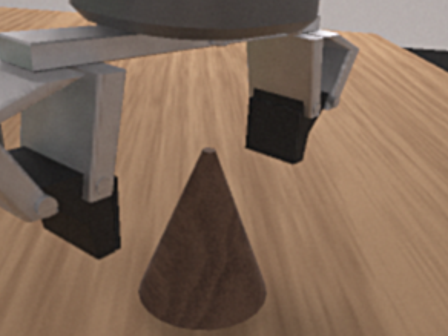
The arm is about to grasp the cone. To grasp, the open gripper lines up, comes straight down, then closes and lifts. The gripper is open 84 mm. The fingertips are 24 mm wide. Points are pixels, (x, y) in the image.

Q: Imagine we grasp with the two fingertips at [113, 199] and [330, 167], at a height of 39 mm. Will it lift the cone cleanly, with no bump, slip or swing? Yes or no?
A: Yes
